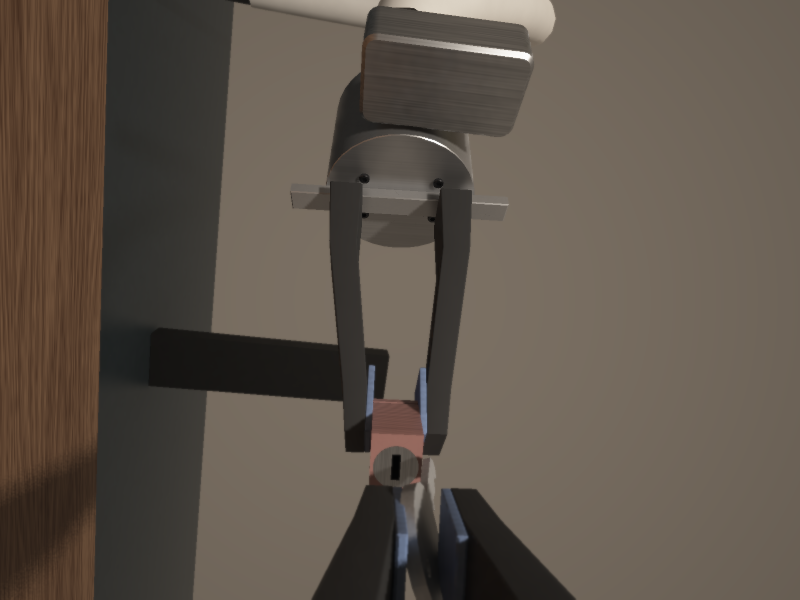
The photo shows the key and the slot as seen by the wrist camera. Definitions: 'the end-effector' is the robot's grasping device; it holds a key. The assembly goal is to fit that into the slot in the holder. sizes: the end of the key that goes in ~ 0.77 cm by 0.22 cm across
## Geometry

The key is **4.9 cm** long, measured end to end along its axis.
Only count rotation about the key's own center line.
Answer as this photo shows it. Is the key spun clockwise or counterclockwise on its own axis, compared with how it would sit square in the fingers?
Counterclockwise
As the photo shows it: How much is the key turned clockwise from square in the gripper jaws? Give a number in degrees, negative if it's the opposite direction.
-19.0
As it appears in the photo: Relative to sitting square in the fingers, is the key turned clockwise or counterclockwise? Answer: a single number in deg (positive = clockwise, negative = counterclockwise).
-19.0
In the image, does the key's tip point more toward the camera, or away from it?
Away
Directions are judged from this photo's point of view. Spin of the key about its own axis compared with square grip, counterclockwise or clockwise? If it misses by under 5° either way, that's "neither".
Counterclockwise
